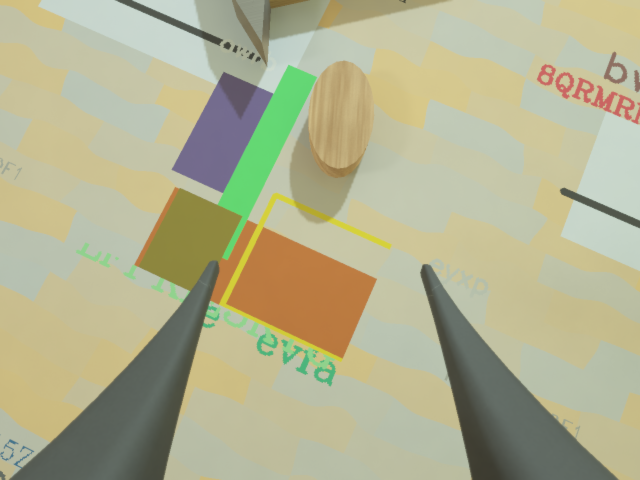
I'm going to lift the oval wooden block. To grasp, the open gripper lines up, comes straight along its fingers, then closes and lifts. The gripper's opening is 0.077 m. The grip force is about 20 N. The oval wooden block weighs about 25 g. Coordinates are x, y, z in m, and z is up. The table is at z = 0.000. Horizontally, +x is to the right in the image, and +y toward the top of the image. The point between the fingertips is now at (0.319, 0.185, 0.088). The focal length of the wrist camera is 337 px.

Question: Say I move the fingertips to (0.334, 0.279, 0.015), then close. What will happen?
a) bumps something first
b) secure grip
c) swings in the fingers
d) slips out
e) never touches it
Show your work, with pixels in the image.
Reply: Open fingertips: (282, 121) and (404, 123)
Their height above the table: 0.015 m
Way in: clear.
The fingers overlap it by 0.010 m from their tips.
Width at the pads: 0.039 m
Once gripped, the pads press on it about 5° from head-on.
Weight: about 25 g
Center of mass: (340, 120)
The pads can hold that.
Answer: b

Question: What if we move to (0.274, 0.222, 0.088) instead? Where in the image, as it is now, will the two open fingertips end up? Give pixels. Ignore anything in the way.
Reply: (109, 170) and (306, 173)

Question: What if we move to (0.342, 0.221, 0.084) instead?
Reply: (283, 175) and (473, 179)

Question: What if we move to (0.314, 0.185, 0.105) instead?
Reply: (189, 262) and (422, 266)
